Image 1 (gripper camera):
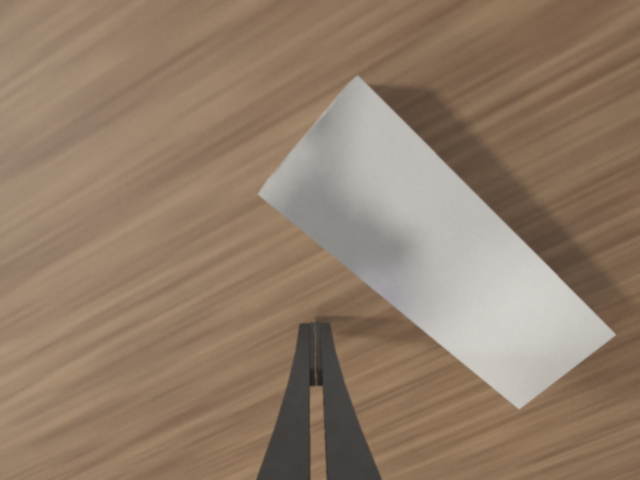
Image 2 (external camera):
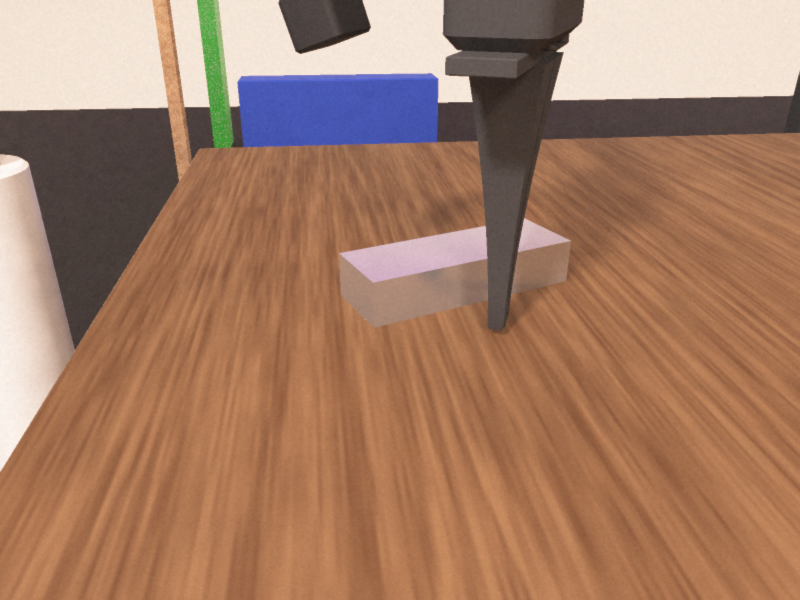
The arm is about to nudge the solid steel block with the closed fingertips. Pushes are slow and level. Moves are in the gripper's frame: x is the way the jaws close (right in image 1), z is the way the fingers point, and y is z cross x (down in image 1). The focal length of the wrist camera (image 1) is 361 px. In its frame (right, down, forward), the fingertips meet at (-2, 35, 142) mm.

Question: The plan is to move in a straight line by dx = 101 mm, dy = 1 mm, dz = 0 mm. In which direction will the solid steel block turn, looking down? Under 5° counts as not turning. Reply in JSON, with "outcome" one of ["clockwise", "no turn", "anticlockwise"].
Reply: {"outcome": "anticlockwise"}

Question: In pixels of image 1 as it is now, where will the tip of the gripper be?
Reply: (568, 323)

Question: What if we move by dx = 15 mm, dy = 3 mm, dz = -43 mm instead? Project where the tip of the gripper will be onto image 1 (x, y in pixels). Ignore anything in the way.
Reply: (369, 421)

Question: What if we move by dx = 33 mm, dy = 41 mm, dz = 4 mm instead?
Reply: (391, 402)
